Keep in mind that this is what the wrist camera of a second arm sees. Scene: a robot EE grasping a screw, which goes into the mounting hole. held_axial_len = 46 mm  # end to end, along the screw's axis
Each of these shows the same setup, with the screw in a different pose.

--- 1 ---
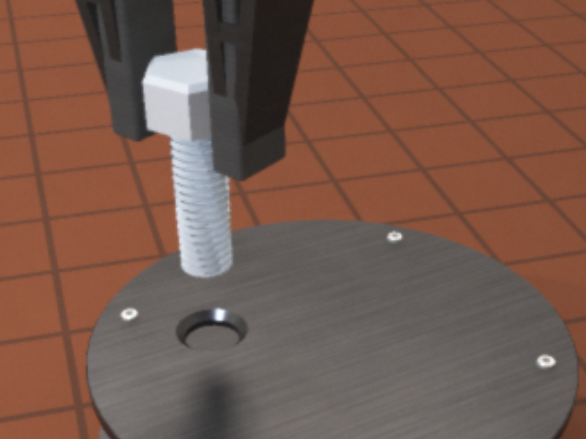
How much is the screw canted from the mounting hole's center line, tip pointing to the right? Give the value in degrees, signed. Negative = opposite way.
0
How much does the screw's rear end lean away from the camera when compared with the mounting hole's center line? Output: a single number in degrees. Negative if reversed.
0

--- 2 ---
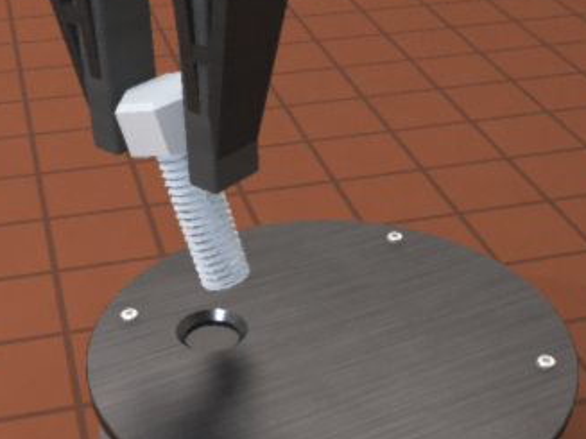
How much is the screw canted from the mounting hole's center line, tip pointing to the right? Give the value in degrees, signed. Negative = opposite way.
15
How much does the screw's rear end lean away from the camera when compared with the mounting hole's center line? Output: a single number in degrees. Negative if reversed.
7

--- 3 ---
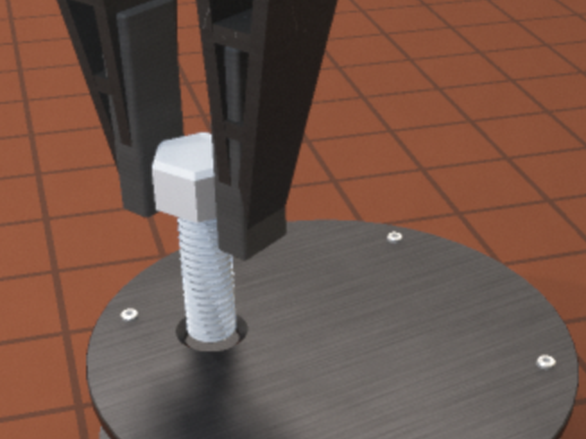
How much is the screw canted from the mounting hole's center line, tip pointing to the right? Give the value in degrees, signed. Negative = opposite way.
0
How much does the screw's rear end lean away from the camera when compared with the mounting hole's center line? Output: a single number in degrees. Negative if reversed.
0

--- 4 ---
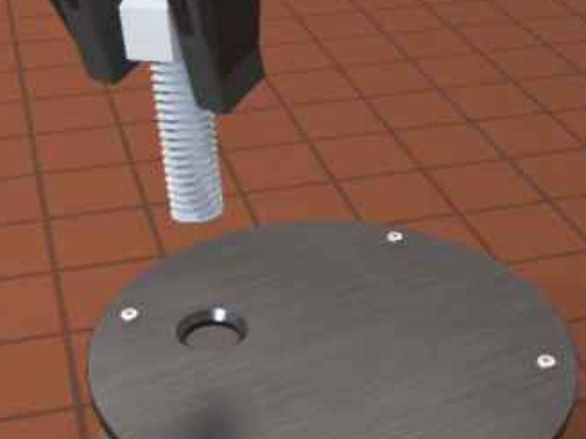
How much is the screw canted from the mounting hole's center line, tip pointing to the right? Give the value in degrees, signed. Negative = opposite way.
3
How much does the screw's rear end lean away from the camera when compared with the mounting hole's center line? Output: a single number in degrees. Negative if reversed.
8

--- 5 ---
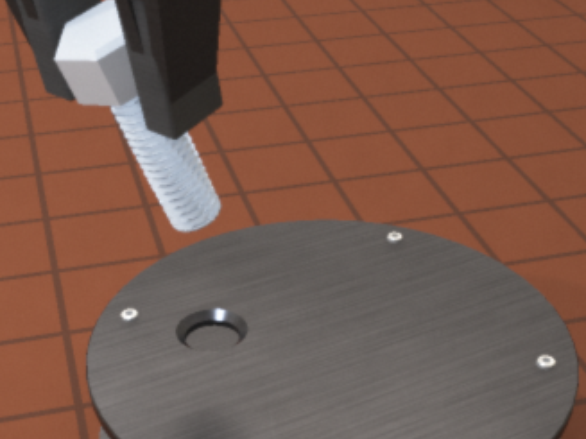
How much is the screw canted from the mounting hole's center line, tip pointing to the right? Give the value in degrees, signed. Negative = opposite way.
19
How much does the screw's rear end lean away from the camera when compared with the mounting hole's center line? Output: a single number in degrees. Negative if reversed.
-7

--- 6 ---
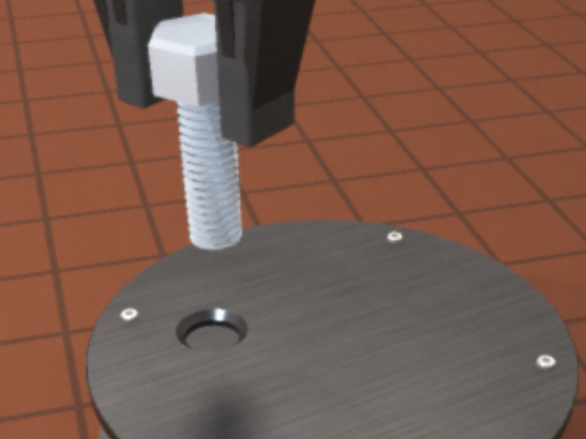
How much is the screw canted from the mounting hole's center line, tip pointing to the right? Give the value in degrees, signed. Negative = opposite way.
1
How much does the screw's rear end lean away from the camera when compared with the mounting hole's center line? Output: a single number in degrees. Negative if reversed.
0

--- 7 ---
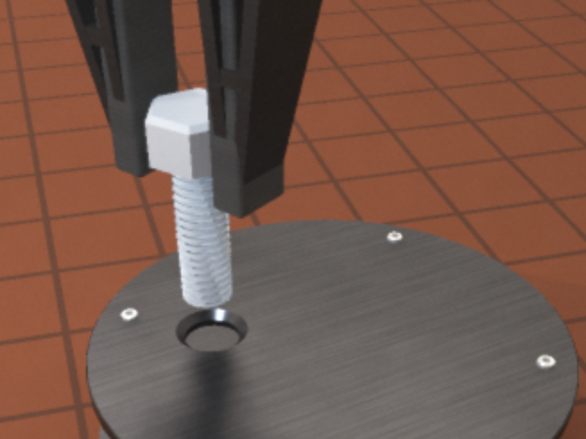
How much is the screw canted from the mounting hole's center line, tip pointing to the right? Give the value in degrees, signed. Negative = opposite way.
0
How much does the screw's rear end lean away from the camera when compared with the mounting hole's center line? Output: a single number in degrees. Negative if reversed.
0
